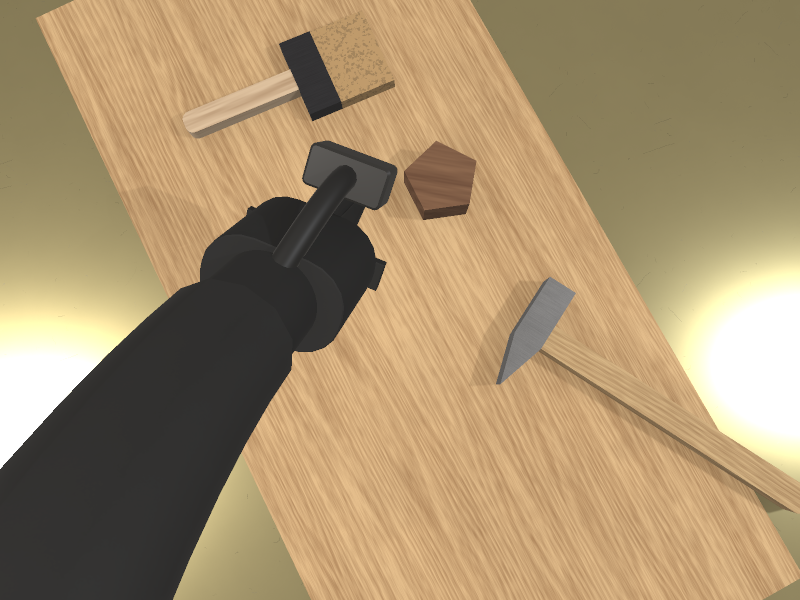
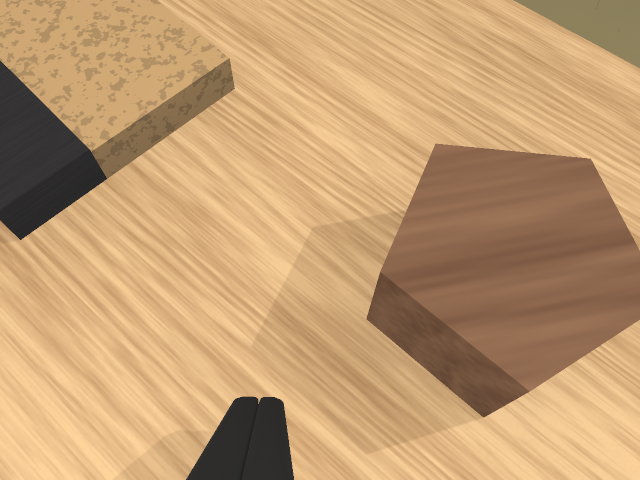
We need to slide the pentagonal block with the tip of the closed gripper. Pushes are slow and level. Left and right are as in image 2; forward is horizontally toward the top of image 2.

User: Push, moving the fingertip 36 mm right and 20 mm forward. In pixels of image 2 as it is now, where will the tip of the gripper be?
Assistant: (433, 306)

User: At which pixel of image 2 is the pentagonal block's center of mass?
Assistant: (497, 273)

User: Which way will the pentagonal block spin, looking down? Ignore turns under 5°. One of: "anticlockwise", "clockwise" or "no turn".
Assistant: no turn

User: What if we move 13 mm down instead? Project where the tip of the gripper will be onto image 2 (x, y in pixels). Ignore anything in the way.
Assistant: (263, 415)
